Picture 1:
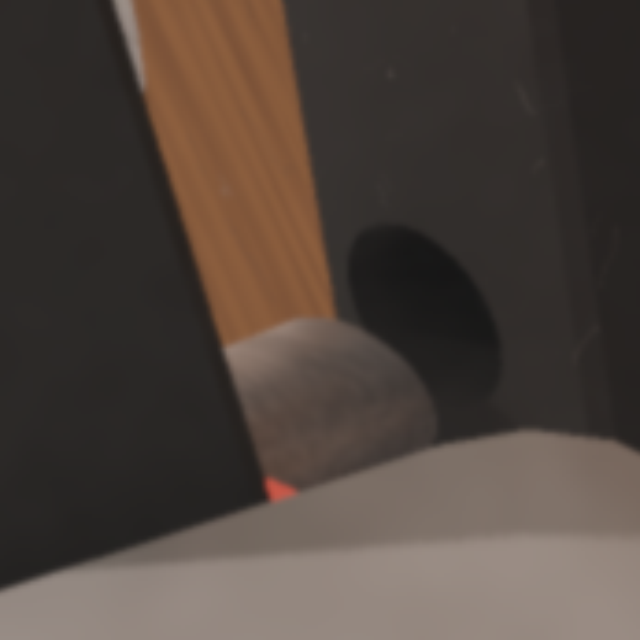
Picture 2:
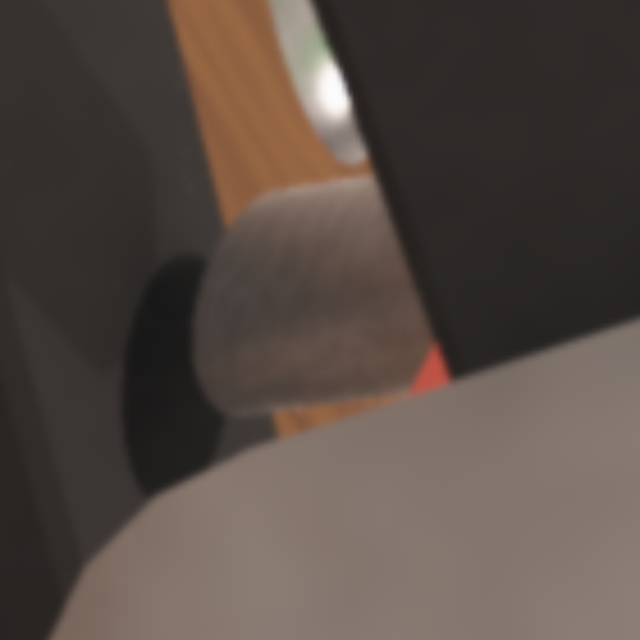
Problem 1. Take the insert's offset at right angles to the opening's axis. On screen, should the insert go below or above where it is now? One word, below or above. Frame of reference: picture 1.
above

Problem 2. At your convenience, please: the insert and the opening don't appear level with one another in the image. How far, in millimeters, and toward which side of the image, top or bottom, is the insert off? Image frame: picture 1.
Toward the bottom, 5.0 mm

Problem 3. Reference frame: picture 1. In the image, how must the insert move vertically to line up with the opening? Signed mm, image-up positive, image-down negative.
+5.0 mm

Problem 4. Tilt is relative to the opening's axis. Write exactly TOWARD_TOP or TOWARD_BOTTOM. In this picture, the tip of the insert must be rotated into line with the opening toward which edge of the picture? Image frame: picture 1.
TOWARD_BOTTOM

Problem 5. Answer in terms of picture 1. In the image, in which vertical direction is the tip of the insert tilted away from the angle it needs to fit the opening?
Up

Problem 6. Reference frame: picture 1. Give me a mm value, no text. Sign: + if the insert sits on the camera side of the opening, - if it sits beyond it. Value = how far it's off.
-1.5

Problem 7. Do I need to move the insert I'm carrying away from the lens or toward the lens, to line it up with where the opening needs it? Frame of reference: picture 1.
I need to move it toward the lens.

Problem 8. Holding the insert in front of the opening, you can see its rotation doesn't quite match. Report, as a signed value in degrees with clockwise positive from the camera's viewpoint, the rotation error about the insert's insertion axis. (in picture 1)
-2 degrees

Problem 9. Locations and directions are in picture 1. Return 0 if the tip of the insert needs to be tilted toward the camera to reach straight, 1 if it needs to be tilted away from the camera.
0

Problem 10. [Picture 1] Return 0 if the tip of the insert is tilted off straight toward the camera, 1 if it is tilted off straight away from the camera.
1
